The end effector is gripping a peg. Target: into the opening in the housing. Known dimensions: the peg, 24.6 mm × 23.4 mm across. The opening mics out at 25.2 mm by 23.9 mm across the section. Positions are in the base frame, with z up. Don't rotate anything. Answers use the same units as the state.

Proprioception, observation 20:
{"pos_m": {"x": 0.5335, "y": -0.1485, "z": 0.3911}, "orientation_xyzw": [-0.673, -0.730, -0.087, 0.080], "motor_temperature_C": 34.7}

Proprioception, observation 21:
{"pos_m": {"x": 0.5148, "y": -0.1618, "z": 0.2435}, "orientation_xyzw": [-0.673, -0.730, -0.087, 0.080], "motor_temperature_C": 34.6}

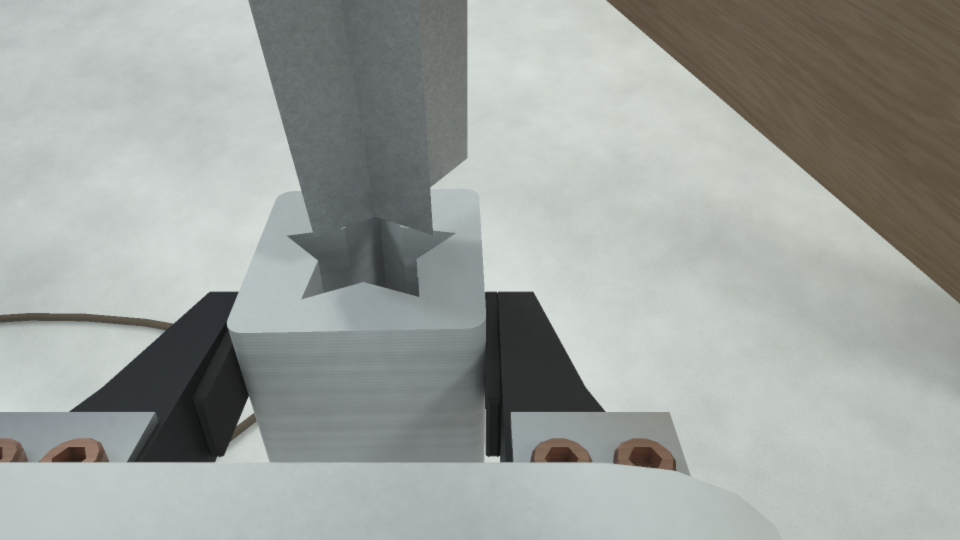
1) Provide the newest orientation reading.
[-0.673, -0.730, -0.087, 0.080]
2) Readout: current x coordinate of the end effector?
0.5148 m
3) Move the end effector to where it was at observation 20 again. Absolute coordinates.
{"x": 0.5335, "y": -0.1485, "z": 0.3911}
